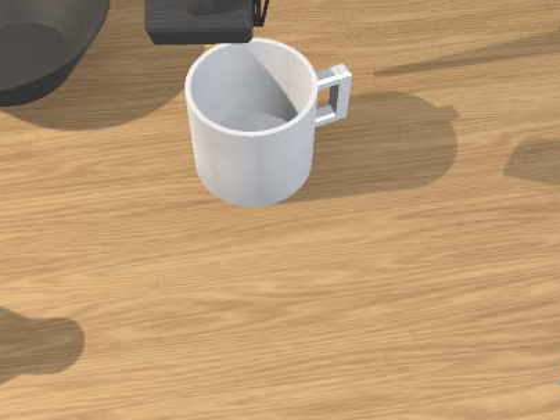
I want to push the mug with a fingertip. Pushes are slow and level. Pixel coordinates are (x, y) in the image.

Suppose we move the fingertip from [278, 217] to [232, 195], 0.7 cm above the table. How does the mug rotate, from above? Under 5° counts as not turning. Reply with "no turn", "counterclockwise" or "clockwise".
clockwise
